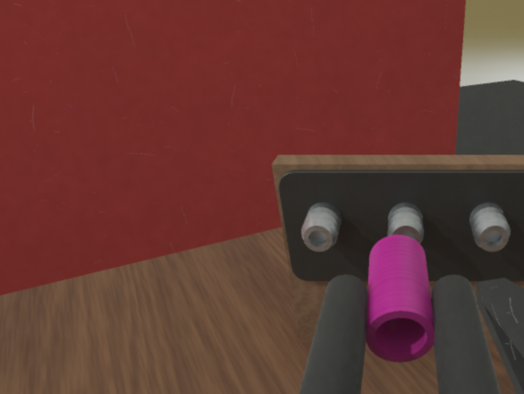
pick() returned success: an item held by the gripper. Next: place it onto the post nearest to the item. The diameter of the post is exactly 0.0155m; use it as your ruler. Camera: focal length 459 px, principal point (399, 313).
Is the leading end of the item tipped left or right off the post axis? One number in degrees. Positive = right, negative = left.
-1
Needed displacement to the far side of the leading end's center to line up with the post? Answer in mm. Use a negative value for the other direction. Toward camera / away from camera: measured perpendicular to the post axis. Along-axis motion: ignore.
2.5
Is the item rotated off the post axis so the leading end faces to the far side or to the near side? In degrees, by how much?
near side, 3°
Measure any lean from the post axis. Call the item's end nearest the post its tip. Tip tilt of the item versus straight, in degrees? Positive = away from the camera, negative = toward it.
-3°
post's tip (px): (405, 239)
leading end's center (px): (397, 259)
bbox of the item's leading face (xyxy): [369, 234, 425, 282]
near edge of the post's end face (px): (405, 225)
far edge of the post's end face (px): (405, 251)
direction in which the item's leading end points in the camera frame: [-0.03, -0.64, 0.77]
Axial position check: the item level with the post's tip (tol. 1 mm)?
no
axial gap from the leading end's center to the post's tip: 21.6 mm
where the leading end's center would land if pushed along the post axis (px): (397, 233)
